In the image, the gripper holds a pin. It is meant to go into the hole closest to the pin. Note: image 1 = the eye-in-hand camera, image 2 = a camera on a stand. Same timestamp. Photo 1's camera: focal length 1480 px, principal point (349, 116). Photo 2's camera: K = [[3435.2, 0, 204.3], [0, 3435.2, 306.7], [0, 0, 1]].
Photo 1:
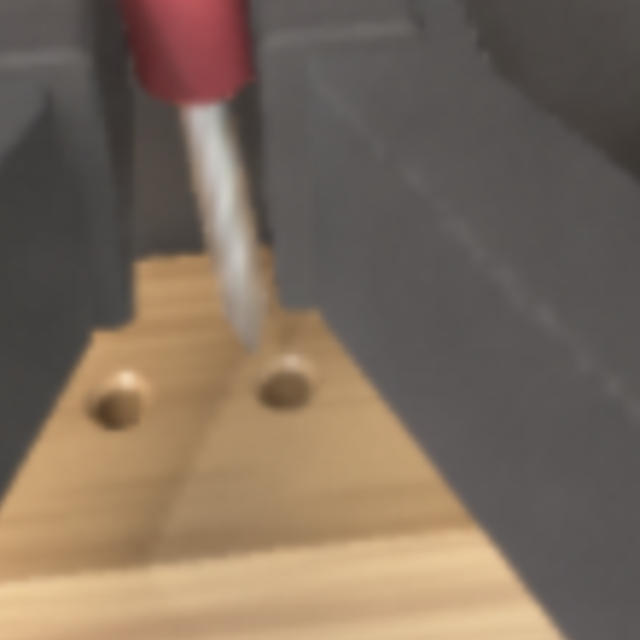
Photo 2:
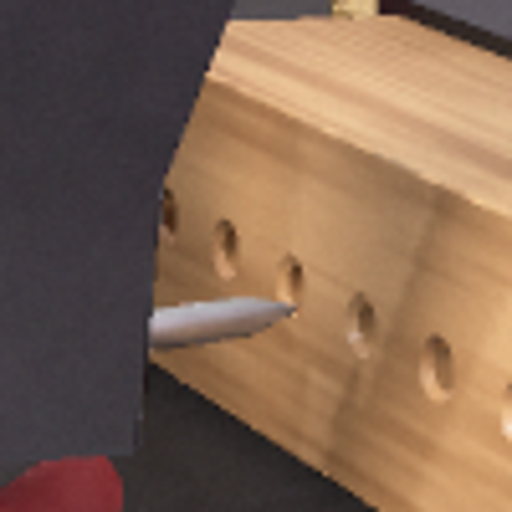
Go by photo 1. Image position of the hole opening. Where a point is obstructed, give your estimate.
(286, 382)
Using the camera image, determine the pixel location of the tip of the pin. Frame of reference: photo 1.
(254, 352)
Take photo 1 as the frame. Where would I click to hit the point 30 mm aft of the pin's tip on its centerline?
(193, 46)
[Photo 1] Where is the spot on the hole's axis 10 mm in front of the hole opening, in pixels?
(278, 303)
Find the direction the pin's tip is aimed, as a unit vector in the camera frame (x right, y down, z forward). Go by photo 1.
[0.09, 0.78, 0.62]
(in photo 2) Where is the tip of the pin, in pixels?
(299, 308)
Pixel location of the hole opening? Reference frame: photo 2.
(361, 325)
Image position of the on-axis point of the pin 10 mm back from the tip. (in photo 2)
(200, 323)
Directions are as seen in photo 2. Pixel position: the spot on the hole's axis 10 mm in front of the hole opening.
(262, 333)
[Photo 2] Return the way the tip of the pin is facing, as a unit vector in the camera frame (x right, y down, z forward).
[0.87, -0.13, 0.47]
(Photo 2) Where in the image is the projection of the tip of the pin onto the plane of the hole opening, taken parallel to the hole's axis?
(375, 302)
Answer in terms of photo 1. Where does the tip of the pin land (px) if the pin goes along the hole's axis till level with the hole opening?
(260, 412)
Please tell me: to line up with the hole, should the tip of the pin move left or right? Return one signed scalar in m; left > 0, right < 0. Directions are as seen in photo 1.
-0.0023
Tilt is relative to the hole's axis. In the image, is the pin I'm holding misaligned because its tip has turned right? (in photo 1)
Yes
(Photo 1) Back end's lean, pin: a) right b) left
b
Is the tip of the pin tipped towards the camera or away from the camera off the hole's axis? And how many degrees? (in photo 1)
Towards, 3°
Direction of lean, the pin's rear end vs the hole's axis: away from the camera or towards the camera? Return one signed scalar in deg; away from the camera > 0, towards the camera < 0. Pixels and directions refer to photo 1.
3
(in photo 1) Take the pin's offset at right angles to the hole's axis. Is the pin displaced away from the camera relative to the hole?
No
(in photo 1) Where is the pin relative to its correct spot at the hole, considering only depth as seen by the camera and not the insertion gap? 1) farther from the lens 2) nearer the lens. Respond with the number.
2
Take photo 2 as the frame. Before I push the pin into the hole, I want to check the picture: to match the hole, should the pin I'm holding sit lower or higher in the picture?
lower
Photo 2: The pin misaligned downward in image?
No
